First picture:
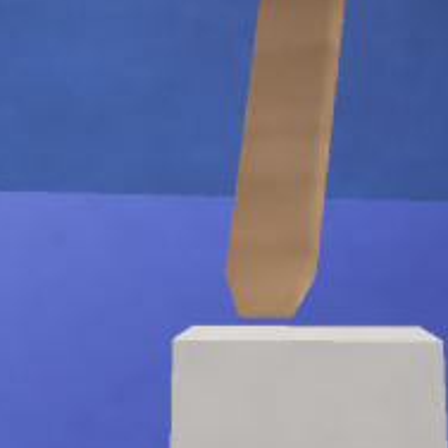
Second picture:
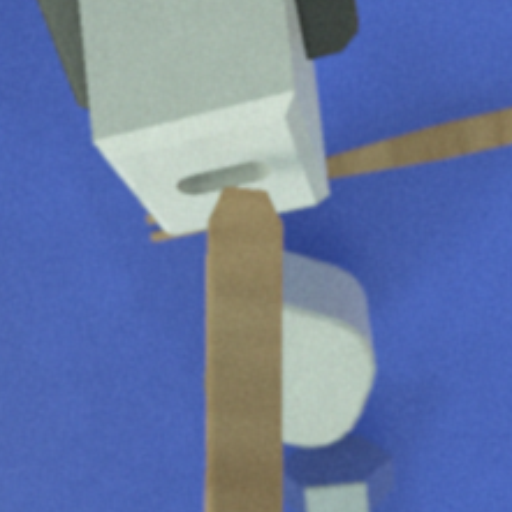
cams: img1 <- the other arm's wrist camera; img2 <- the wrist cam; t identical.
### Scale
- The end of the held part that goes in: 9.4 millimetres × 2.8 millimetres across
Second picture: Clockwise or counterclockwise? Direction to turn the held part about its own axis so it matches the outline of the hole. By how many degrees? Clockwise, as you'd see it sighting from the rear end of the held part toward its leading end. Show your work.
Across its leading end, its midline runs from (222, 188) to (267, 193)
Matched to the hole, that would run from (222, 193) to (268, 188)
So it's rolled about 26° clockwise
=> Counterclockwise, 26°

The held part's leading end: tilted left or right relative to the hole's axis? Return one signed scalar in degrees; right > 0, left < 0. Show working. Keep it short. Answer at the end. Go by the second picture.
Leading end at (245, 191)
30 mm back along its center line: (244, 437)
If it were straight, that would be at (272, 434)
The difference has a component of 28.3 px left
At about 8.41 px/mm, that's 28.3 / 8.41 = 3.4 mm
Its rear end leans asin(3.4 / 30) = 7° that way, so its leading end points right
=> 7

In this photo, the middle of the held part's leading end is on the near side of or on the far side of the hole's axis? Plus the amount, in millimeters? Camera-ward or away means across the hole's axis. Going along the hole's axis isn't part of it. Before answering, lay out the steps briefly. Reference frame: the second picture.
The second picture: leading end at (245, 191), hole at (223, 178)
The first picture: leading end at (265, 315), hole at (295, 354)
Let g be the gap along the axis, d the offset away from the second picture's camera, and s the offset to the right in the second picture
s ≈ 2.5 mm
In the second picture it looks 1.7 mm out along the axis: 0.9 g + 0.44 d = 1.7
In the first picture it looks 3.8 mm out along the axis: 0.97 g - 0.23 d - 0.03 s = 3.8
Solving: g = 3.3 mm, d = -2.9 mm
=> Near side, 2.9 mm

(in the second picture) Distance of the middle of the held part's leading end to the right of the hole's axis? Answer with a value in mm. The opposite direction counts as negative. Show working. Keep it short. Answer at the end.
Leading end at (245, 191), hole at (223, 178)
Gap along the axis ≈ 3.3 mm
Pushed straight in, it lands at (242, 164)
Its miss has a component of 20.5 px right
Scale that way ≈ 8.16 px/mm
Offset = 20.5 / 8.16 = 2.5 mm
=> 2.5
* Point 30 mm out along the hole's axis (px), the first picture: (293, 69)
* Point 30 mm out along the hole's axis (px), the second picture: (249, 415)
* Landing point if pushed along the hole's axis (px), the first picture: (265, 348)
